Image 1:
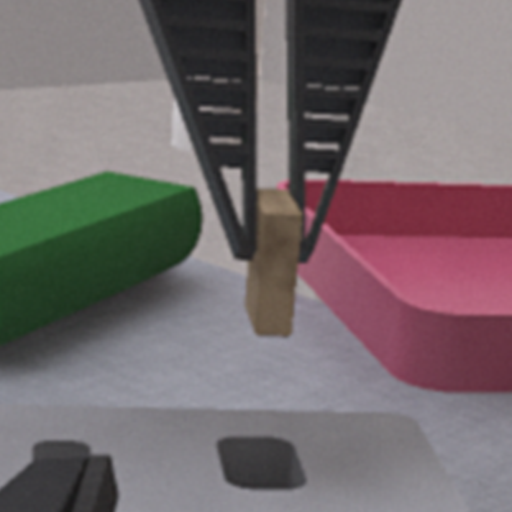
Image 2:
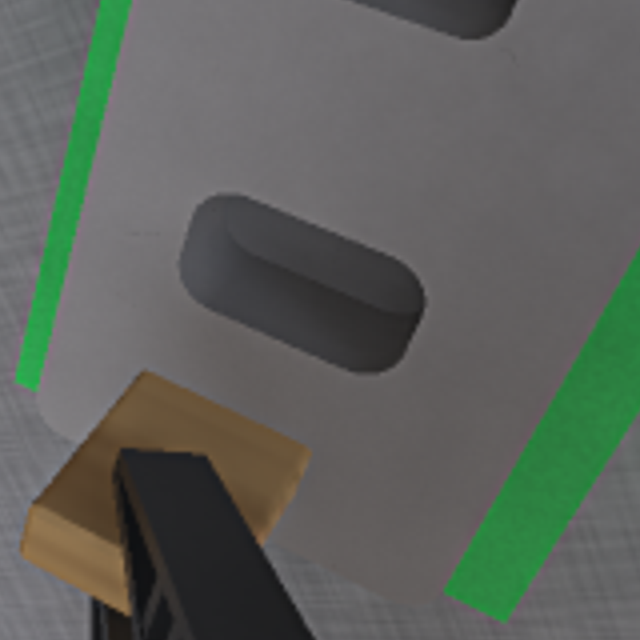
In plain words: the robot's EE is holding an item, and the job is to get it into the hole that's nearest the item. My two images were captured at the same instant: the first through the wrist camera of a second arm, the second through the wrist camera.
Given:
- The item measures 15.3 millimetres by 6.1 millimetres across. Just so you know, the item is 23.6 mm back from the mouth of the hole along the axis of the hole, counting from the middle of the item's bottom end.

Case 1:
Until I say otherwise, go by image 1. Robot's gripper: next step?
It's lined up and straight, so guide it straight in.
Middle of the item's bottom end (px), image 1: (267, 323)
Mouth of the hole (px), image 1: (260, 462)
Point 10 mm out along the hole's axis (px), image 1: (264, 406)
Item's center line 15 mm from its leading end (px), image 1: (274, 232)
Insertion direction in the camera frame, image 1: [-0.10, 0.93, 0.37]
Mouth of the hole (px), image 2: (296, 284)
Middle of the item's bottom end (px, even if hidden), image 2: (218, 429)
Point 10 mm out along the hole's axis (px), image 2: (256, 338)
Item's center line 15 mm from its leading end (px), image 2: (141, 537)
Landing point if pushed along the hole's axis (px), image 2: (317, 291)
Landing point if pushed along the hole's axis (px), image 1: (257, 457)
